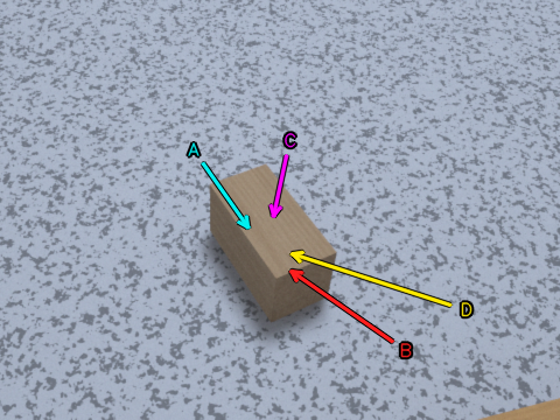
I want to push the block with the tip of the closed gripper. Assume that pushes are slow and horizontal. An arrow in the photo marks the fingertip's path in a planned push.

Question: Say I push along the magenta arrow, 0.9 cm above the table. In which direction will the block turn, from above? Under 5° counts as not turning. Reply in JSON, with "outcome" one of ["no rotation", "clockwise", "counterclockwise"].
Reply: {"outcome": "counterclockwise"}
